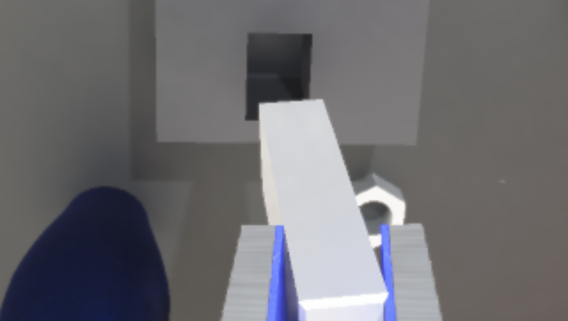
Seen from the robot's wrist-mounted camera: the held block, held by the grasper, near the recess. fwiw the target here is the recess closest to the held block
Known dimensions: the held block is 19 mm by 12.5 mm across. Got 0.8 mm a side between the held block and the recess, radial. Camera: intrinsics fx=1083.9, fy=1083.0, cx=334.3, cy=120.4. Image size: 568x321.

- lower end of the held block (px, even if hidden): (291, 143)
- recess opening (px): (278, 77)
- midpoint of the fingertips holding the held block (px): (332, 274)
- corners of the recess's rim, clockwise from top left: (247, 32), (312, 34), (308, 121), (245, 120)
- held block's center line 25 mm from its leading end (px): (307, 204)
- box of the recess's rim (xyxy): [245, 32, 312, 121]
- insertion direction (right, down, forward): [-0.09, -0.39, 0.92]
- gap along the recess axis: 25 mm
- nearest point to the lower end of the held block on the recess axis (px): (284, 123)

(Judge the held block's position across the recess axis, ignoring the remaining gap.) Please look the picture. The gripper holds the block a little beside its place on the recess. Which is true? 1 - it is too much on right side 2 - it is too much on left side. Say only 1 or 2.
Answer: 1

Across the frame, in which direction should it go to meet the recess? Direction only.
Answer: left

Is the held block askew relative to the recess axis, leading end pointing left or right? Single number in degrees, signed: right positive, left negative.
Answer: -3

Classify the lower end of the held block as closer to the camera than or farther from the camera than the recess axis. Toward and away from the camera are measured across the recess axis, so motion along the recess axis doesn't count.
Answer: farther

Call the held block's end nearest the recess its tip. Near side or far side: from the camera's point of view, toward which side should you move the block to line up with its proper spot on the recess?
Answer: Near side

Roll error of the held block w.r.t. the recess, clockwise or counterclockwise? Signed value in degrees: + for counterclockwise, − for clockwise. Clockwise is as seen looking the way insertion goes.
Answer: +4

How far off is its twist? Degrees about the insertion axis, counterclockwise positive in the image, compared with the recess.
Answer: +4

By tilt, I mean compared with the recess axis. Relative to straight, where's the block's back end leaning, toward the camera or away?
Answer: It's leaning away from the camera.

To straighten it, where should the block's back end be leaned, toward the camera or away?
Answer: It should be leaned toward the camera.

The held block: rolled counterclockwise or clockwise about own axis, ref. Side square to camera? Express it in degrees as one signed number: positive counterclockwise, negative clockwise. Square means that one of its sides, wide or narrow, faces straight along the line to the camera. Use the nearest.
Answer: -11
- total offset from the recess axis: 5 mm
